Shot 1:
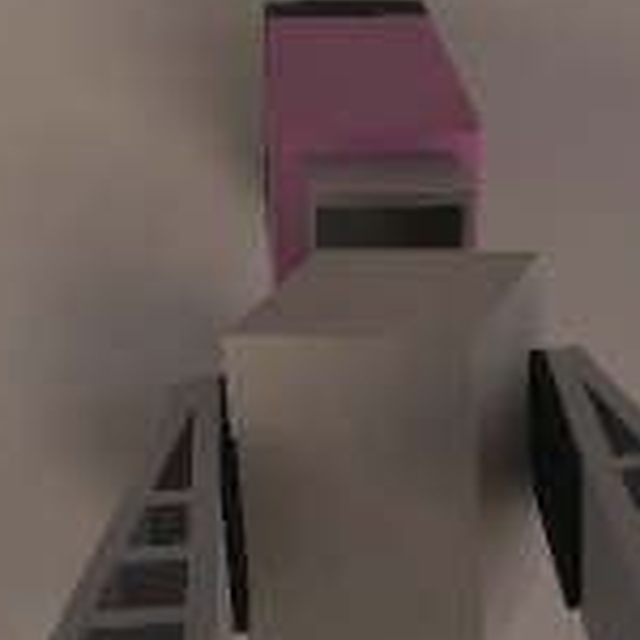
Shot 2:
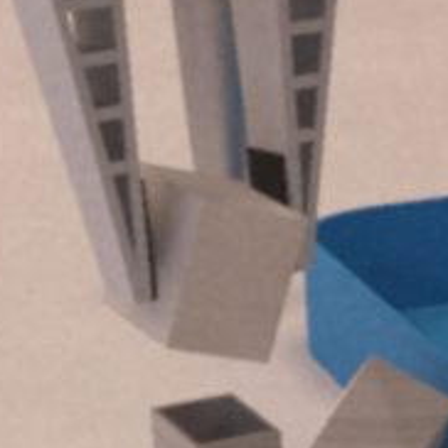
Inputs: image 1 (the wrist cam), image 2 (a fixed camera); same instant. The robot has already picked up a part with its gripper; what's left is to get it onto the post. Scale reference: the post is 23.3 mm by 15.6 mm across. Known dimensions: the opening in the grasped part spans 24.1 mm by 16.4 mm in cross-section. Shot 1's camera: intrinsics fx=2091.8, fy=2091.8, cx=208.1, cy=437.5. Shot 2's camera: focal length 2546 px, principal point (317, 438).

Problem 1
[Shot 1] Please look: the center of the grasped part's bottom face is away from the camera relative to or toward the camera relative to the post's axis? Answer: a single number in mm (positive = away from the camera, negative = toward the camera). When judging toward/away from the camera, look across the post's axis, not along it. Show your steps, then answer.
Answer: Shot 1: leading end at (436, 398), post at (387, 310)
Shot 2: leading end at (183, 333), post at (214, 419)
Let g be the gap along the axis, d the offset away from shot 1's camera, and s the offset to the right in shot 1
s ≈ 2.4 mm
In shot 1 it looks 8.6 mm out along the axis: 0.31 g + 0.95 d - 0.02 s = 8.6
In shot 2 it looks 15.2 mm out along the axis: 0.94 g + 0.29 d - 0.19 s = 15.2
Solving: g = 15.4 mm, d = 4.1 mm
Answer: 4.1
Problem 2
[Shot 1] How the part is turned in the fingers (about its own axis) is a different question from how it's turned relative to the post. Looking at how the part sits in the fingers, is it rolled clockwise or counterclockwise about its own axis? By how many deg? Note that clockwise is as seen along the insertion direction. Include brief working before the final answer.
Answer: Across its leading end, its midline runs from (330, 395) to (546, 402)
Square in the fingers, that would run from (330, 395) to (546, 402)
So it's rolled about 0°
Answer: 0 degrees
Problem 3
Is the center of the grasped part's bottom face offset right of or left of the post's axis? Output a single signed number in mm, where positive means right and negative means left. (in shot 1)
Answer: 2.4
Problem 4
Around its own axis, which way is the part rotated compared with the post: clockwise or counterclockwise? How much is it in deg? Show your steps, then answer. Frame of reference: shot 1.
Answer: Across its leading end, its midline runs from (330, 395) to (546, 402)
Matched to the post, that would run from (329, 387) to (546, 410)
So it's rolled about 4° counterclockwise
Answer: 4 degrees counterclockwise
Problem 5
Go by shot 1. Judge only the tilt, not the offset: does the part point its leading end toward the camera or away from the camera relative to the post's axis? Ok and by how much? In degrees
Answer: 5 degrees away
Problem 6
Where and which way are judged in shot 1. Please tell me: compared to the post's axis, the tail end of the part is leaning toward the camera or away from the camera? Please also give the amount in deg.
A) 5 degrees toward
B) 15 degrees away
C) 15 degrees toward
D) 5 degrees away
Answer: A
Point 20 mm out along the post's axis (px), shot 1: (403, 381)
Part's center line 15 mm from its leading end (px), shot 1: (391, 456)
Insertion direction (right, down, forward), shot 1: [0.01, -0.36, 0.93]
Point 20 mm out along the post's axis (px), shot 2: (206, 310)
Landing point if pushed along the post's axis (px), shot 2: (190, 417)
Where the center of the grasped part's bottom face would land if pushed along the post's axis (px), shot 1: (421, 343)
